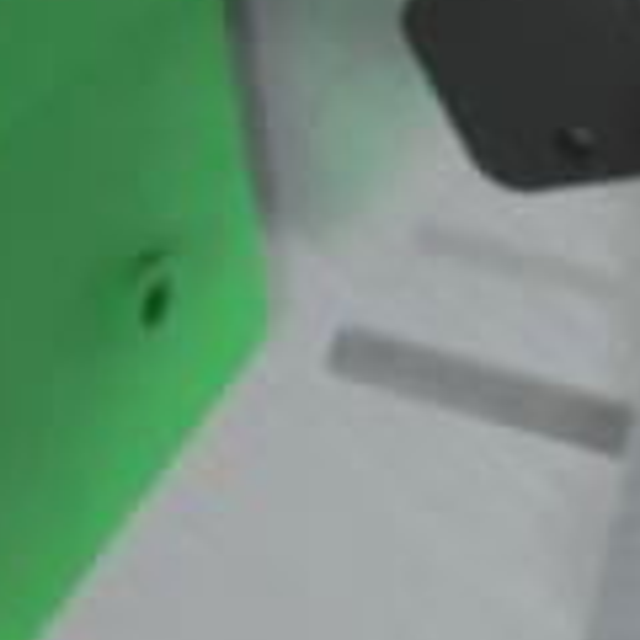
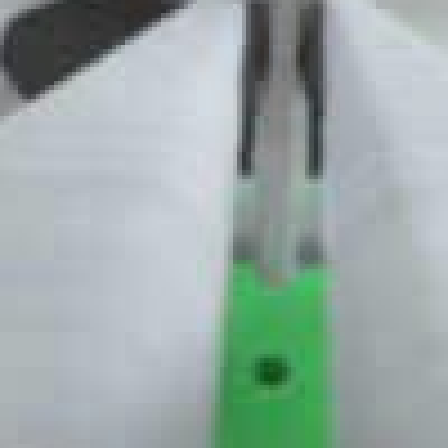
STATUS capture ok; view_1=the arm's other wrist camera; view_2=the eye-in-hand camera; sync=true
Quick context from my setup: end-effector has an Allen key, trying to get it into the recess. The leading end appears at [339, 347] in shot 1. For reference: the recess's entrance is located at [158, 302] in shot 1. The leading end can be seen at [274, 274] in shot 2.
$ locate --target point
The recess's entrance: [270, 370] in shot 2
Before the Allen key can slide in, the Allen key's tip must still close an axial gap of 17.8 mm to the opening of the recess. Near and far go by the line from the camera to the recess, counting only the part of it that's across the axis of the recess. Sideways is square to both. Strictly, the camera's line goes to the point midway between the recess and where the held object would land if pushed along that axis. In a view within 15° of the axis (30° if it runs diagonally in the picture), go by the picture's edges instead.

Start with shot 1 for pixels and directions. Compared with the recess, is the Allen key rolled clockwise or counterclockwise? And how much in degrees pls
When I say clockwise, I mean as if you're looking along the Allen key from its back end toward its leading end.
Unclear from this view: probably between 12 degrees clockwise and 17 degrees counterclockwise. I'd look again from closer, or from another side.
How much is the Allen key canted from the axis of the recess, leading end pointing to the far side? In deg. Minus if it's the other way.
0
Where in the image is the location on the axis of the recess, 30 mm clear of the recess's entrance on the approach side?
[462, 391]
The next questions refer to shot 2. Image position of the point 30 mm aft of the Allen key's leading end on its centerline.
[282, 77]
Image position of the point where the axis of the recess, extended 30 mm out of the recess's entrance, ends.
[276, 207]
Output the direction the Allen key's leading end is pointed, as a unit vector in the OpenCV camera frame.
[-0.02, 0.76, 0.64]
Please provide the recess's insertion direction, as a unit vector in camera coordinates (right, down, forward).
[-0.02, 0.76, 0.64]
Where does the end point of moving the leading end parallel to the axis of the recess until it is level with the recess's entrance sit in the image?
[270, 364]
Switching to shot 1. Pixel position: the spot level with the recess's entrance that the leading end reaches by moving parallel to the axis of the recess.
[163, 297]
